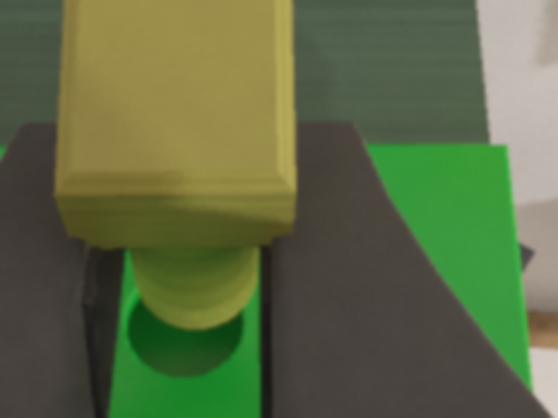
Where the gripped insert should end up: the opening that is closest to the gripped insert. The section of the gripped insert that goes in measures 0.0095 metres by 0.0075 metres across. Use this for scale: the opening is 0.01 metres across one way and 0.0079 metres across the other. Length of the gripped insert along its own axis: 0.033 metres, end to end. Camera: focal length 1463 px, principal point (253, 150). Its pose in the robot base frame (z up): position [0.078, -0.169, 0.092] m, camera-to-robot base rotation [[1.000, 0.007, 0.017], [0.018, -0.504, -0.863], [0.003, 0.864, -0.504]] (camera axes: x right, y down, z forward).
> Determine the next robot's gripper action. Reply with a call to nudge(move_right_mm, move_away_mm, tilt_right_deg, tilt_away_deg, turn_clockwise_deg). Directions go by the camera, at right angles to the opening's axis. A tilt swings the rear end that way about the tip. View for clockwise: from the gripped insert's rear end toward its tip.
nudge(-1.4, 0.6, 0, 7, 0)
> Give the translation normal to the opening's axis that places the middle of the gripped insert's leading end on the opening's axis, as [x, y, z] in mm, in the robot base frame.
[-1.4, 0.0, -0.4]
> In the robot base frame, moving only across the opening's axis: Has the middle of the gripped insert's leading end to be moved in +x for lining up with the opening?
No
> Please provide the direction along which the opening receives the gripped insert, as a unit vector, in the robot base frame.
[0.03, -1.00, 0.00]
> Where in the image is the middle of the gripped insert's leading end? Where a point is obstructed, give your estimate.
(196, 268)
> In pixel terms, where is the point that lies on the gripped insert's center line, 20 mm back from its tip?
(185, 168)
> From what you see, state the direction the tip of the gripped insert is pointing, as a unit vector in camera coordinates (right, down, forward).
[0.00, 0.40, 0.92]
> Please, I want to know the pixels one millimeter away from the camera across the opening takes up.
11.0
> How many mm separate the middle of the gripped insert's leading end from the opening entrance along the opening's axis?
10.7 mm
